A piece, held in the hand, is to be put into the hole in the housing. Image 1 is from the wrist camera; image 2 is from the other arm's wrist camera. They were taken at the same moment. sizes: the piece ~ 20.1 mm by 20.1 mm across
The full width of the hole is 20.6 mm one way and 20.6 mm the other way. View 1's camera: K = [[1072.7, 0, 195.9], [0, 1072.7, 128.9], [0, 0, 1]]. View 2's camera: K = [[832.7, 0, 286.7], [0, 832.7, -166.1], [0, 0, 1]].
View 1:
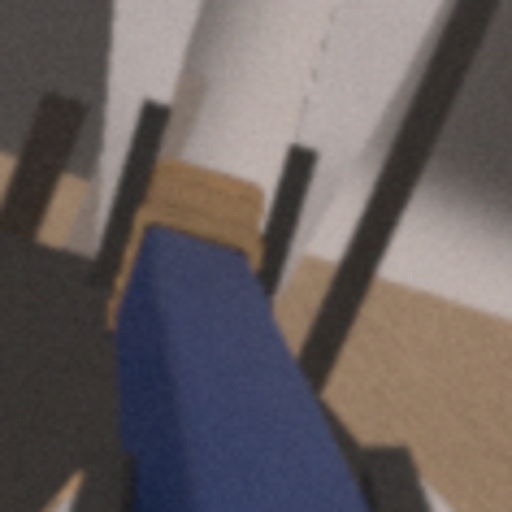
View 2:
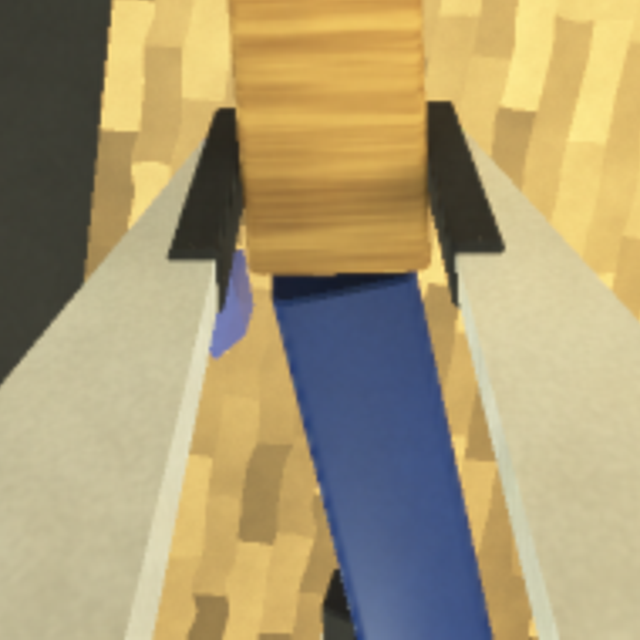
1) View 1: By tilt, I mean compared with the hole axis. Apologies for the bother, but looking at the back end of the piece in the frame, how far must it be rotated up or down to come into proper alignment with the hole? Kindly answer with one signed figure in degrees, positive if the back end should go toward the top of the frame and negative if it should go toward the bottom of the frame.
+4°
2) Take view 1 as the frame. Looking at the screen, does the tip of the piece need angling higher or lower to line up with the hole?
Lower
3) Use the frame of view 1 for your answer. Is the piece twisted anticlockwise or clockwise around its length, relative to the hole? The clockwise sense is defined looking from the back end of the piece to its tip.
clockwise
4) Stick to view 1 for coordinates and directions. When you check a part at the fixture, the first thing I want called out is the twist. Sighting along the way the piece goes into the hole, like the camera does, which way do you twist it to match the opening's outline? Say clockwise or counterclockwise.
counterclockwise
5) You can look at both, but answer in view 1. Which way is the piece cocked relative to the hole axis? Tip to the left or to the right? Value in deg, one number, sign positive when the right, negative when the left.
-8
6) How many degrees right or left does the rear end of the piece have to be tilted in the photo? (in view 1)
8° left.
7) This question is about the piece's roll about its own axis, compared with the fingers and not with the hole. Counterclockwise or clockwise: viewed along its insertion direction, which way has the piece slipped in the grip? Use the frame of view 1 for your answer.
It has slipped clockwise in the grip.
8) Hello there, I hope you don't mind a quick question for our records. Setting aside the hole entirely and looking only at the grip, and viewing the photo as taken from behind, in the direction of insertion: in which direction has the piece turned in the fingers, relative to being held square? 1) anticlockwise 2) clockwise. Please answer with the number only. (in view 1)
2
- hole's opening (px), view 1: [183, 286]
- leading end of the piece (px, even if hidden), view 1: [181, 290]
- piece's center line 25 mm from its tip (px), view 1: [194, 340]
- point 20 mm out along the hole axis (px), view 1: [176, 316]
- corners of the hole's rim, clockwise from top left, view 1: [145, 218], [252, 250], [220, 354], [114, 321]
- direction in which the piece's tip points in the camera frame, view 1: [-0.09, -0.17, 0.98]
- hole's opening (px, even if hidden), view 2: [337, 216]
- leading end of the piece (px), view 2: [338, 240]
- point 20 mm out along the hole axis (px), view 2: [344, 337]
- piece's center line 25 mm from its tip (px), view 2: [371, 384]
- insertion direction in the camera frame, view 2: [-0.06, -0.98, -0.18]
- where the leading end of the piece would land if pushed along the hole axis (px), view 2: [337, 217]
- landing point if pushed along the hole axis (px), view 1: [183, 285]
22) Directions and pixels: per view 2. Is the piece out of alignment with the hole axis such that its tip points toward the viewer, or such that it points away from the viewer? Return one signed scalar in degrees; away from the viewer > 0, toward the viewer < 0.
-1
